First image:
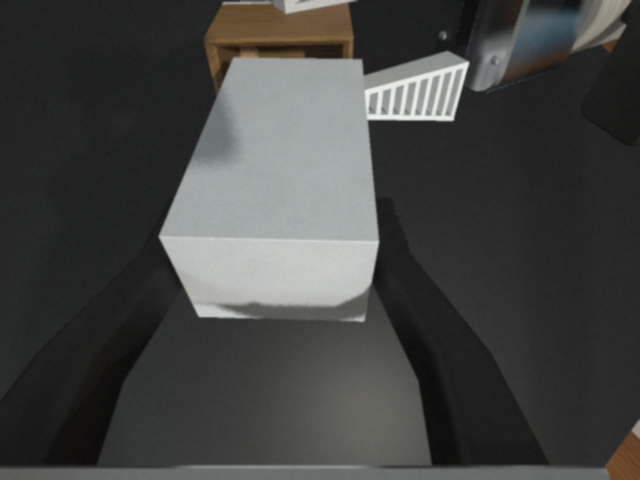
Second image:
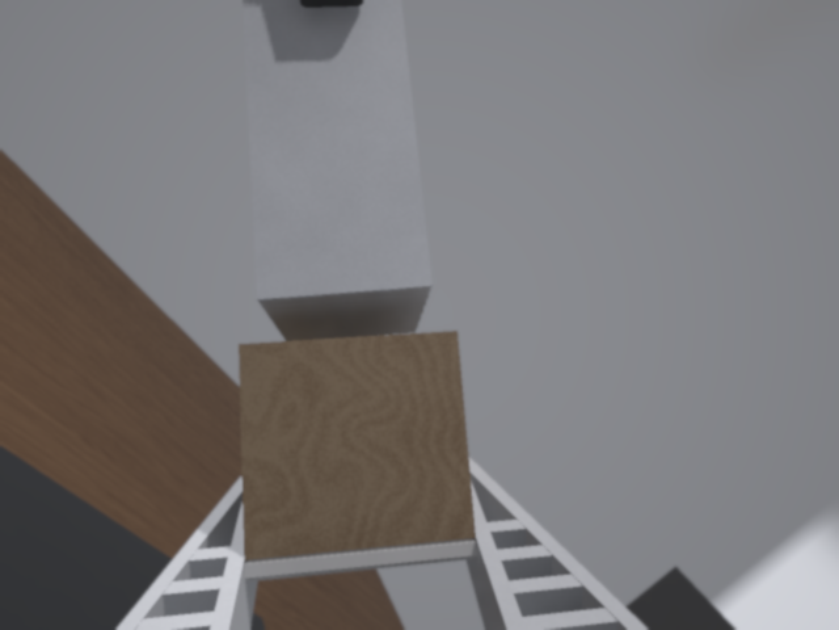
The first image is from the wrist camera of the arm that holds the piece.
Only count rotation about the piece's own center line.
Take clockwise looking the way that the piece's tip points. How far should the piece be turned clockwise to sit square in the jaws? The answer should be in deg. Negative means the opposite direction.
0

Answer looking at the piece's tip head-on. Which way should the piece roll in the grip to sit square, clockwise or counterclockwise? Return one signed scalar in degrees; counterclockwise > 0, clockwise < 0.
0
